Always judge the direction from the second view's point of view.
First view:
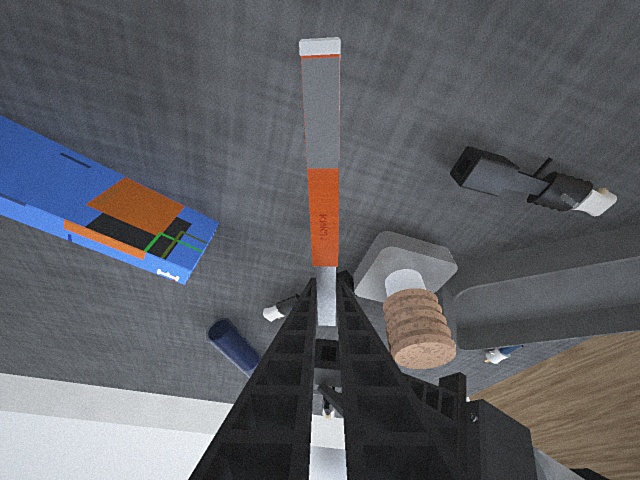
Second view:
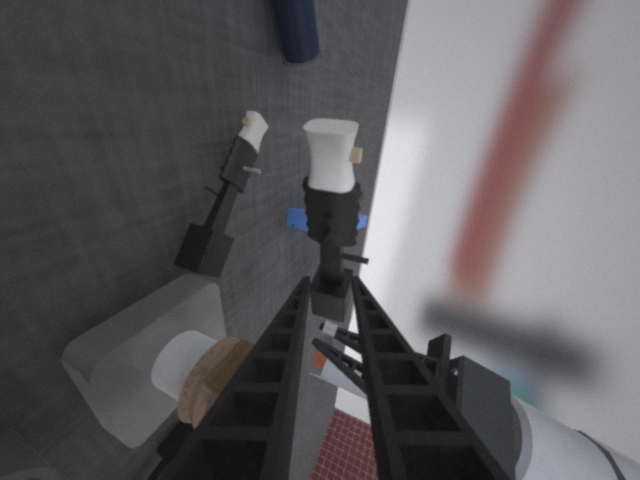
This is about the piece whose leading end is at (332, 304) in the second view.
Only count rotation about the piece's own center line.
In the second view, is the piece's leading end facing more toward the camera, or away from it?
away

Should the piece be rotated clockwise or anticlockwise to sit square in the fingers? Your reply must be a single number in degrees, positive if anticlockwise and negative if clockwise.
+18

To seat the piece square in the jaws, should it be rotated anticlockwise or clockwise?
anticlockwise
